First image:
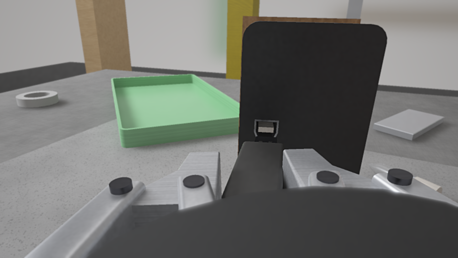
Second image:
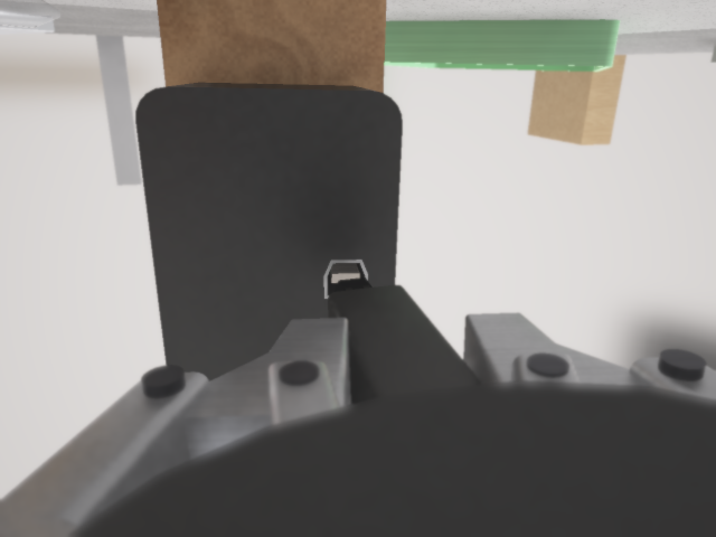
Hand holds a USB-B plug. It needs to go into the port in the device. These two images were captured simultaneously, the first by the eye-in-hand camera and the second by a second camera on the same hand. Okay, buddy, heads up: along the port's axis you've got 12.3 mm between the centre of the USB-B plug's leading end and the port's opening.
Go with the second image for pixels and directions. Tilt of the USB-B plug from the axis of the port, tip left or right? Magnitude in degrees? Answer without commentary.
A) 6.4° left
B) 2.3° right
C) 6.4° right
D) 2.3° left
A
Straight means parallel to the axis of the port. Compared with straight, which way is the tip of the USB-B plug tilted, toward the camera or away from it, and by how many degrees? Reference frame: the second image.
Toward the camera, 1.7°
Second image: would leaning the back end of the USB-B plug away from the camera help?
no
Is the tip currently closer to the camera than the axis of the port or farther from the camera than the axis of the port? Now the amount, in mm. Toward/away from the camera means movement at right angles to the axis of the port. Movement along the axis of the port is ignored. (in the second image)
Closer, 1.3 mm
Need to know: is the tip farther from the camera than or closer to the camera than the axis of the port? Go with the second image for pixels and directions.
Closer
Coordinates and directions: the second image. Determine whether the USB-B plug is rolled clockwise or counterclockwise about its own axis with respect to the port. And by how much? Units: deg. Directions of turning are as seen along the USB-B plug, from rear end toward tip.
Counterclockwise, 2.8°
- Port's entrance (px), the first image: (266, 130)
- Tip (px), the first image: (266, 145)
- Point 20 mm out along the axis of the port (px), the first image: (267, 150)
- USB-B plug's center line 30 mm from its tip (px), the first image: (257, 186)
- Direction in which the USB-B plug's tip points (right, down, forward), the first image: [0.21, -0.35, 0.92]
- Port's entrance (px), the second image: (346, 279)
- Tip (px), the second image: (352, 294)
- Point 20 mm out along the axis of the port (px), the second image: (356, 316)
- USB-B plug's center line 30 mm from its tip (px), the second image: (394, 368)
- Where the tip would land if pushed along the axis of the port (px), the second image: (346, 273)
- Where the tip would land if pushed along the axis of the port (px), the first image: (265, 133)
